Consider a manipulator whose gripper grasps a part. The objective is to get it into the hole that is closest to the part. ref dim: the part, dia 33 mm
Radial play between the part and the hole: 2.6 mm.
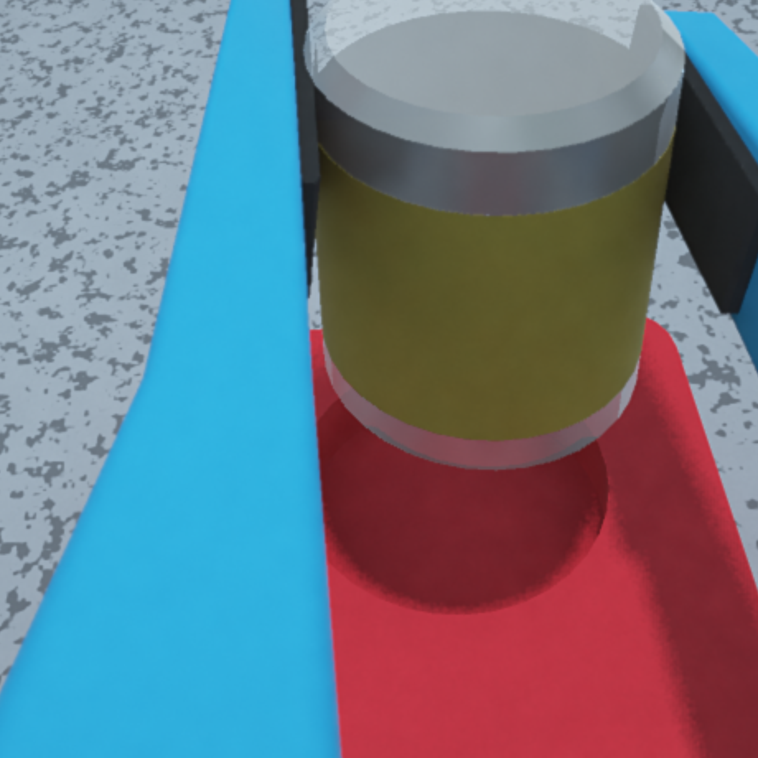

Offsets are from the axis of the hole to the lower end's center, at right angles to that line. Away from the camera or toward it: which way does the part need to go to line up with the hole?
away
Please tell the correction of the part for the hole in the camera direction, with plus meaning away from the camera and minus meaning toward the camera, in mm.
+5.0 mm
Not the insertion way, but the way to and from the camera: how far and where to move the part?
5.0 mm farther from the camera
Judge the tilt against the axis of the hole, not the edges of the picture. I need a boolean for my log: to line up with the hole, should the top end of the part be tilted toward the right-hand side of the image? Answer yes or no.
no
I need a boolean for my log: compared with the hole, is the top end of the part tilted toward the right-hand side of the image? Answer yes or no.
yes
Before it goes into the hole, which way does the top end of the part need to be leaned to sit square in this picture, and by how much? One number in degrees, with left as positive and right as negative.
3.4°
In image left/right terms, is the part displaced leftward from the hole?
No
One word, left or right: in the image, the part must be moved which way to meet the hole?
left
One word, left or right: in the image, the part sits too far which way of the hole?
right
